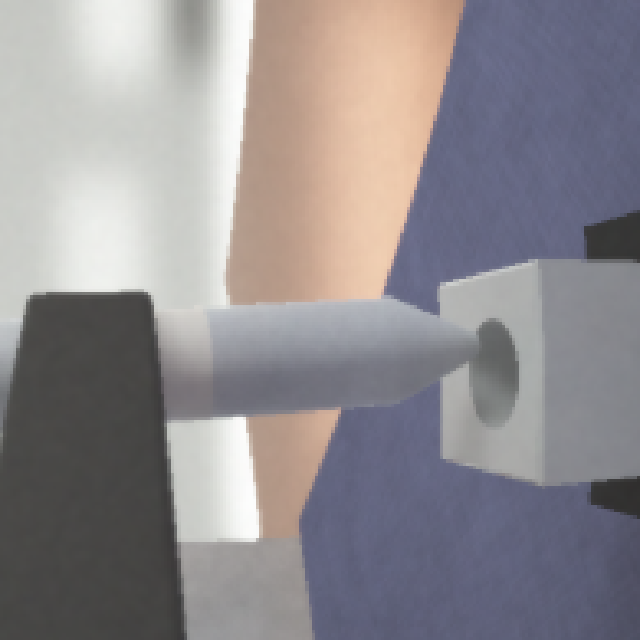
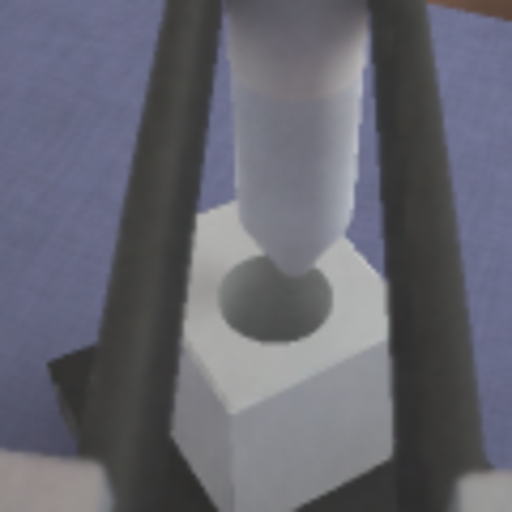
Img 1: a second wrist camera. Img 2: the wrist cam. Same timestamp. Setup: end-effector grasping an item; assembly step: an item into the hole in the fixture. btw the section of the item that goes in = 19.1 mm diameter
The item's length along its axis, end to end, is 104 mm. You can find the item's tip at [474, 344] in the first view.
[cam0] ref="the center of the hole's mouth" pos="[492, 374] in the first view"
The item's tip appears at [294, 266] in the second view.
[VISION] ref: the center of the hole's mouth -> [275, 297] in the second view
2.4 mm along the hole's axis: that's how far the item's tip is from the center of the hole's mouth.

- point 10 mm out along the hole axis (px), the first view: [444, 375]
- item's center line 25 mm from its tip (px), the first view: [351, 353]
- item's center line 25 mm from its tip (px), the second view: [295, 176]
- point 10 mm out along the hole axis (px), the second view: [275, 262]
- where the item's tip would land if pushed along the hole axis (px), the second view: [293, 275]
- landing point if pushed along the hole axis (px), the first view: [485, 344]
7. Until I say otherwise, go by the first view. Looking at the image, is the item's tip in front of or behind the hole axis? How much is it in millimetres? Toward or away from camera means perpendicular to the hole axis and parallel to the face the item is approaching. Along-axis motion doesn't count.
behind, 2.7 mm
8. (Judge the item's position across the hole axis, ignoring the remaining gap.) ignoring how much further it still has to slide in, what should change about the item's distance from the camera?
make it closer
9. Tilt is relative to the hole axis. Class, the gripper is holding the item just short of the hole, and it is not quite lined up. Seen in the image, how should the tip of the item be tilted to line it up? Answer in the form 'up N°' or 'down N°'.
down 3°
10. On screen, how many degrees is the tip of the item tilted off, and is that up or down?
3°, up
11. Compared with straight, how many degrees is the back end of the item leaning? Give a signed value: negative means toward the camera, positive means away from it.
-2°
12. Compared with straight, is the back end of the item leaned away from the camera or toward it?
Toward the camera
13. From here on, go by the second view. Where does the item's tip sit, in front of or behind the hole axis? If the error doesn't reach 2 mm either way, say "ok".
behind
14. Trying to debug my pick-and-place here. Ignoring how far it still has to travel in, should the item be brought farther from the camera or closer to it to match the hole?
Closer
